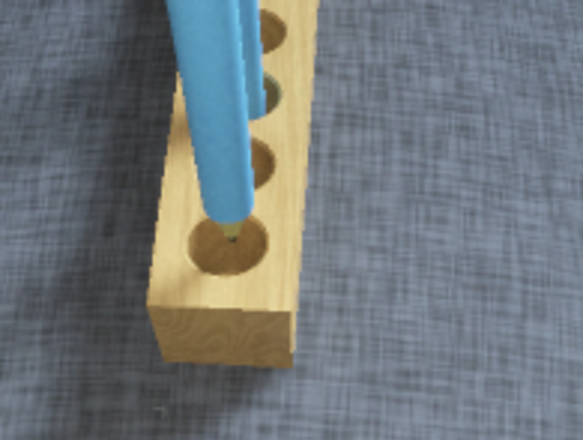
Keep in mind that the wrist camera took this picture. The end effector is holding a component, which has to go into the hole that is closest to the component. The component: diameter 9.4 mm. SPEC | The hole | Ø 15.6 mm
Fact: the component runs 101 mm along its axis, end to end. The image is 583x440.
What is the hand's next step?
It's lined up and straight, so push it straight in.
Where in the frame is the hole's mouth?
(225, 242)
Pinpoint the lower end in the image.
(232, 240)
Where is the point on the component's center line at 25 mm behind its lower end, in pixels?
(223, 168)
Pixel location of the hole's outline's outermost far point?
(222, 211)
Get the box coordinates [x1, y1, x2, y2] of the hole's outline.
[186, 211, 265, 274]
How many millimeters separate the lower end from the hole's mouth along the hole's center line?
2.8 mm
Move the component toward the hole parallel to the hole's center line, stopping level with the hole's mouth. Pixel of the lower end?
(233, 247)
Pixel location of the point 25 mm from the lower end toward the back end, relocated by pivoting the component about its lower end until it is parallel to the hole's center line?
(223, 168)
